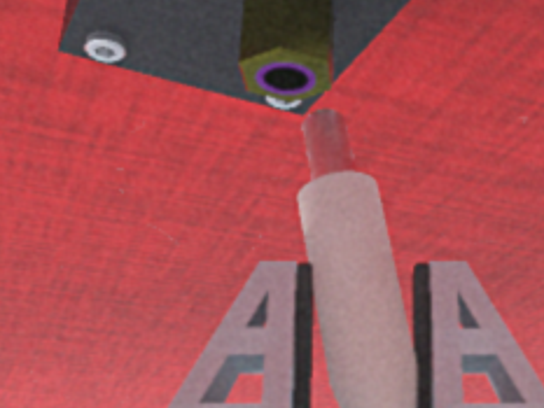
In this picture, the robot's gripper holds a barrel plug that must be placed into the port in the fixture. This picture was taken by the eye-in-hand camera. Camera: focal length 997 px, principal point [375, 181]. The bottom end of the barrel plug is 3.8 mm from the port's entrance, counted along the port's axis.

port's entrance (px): [285, 78]
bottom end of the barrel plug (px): [322, 117]
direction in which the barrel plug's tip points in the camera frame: [-0.19, -0.86, 0.48]
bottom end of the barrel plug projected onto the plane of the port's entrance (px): [323, 91]
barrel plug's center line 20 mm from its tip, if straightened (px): [317, 265]
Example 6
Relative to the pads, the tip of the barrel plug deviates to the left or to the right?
left
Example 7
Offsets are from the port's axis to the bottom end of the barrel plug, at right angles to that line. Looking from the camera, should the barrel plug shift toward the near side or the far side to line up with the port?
Near side
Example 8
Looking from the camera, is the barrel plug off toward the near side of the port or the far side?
Far side
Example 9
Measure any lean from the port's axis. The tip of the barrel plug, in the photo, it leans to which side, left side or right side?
left
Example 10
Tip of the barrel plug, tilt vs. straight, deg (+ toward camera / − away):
-4°
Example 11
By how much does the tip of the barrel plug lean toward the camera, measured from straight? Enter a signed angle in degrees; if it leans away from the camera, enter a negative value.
-4°
